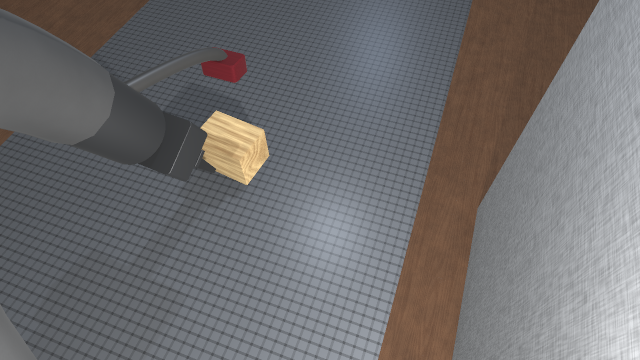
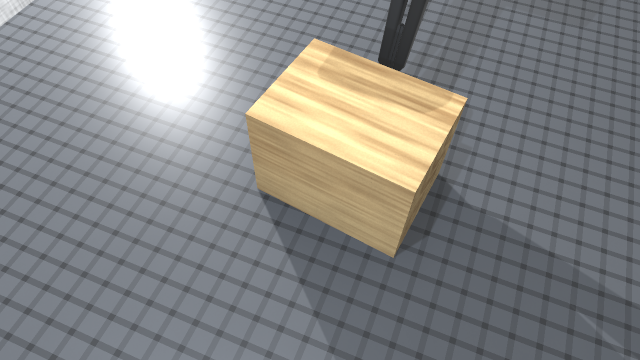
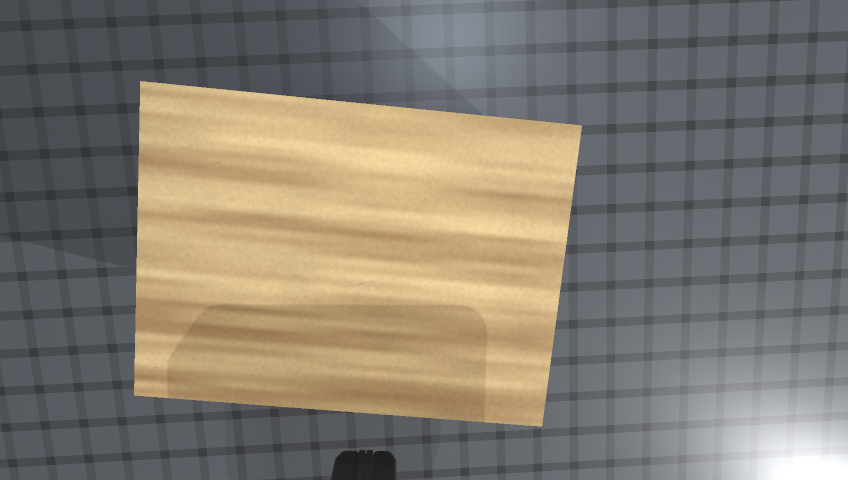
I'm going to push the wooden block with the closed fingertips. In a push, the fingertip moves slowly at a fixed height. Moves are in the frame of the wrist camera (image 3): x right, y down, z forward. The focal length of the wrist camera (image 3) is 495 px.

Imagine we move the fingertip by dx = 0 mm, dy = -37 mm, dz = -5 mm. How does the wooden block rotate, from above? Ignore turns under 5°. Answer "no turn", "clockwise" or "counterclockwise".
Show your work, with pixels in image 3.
The push goes from [366, 458] to [365, 306].
In image 3, it goes mostly up.
The center of mass is at [366, 242]. Projected to the push's height, it's at [361, 249].
The push's line passes through the center of mass.
Pushing up, through the center of mass, slides it with almost no turn.
Answer: no turn

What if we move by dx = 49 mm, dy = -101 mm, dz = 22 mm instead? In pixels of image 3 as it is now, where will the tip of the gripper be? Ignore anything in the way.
[547, 70]
